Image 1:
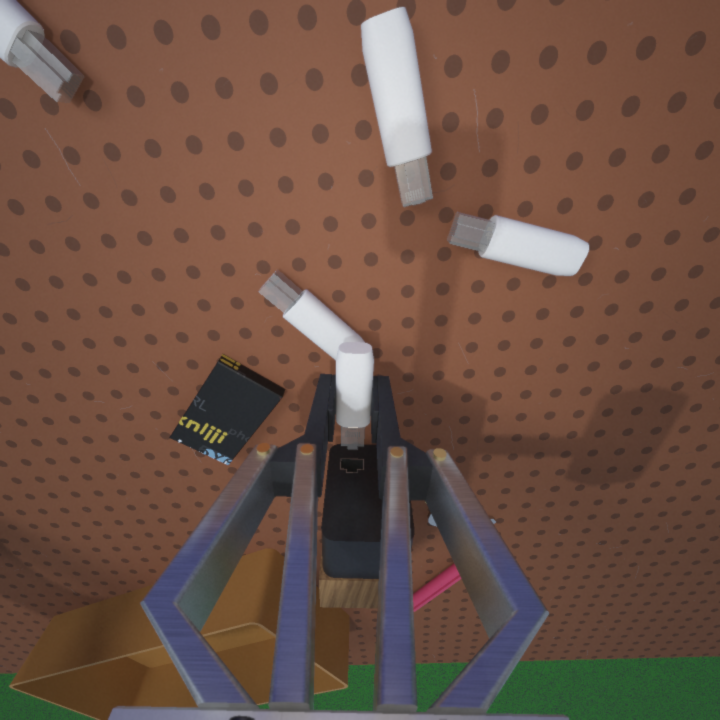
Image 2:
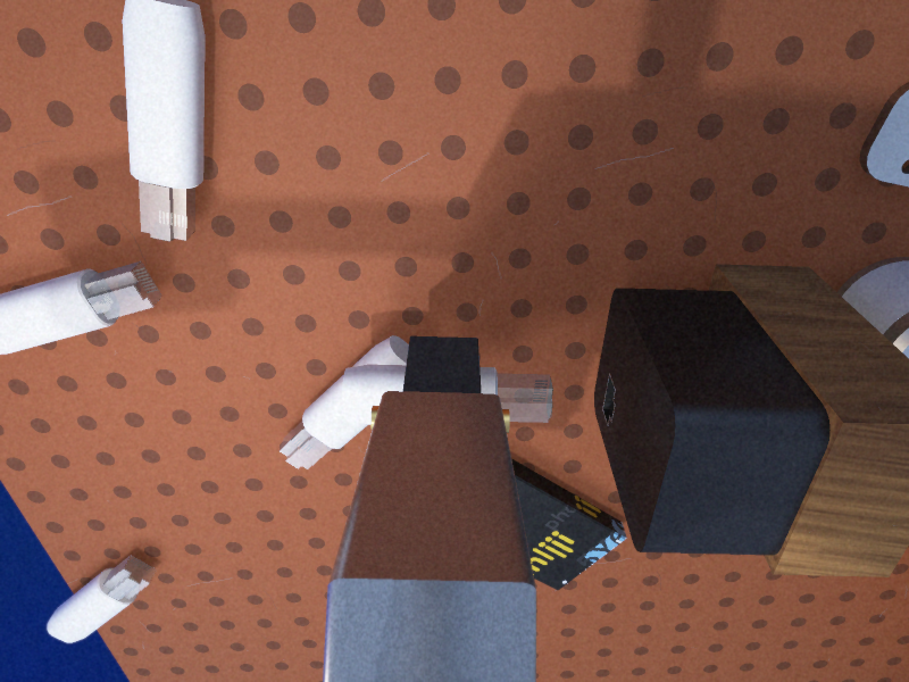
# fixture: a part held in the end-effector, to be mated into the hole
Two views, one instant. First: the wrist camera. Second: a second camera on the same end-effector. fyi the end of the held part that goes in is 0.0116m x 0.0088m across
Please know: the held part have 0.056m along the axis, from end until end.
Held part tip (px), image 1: (352,442)
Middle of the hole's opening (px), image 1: (352,464)
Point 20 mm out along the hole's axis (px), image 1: (352,436)
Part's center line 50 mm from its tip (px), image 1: (354,359)
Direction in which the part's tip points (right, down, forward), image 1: [-0.03, 0.85, 0.53]
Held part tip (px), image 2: (549,398)
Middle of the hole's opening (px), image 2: (608,399)
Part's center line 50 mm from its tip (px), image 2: (368,394)
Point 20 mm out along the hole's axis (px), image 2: (536,397)
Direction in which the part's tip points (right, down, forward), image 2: [1.00, 0.02, 0.01]
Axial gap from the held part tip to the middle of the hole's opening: 16 mm
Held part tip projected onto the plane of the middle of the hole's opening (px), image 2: (608,400)
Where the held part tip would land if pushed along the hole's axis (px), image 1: (351,464)
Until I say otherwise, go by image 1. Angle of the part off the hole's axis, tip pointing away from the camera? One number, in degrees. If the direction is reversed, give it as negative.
0
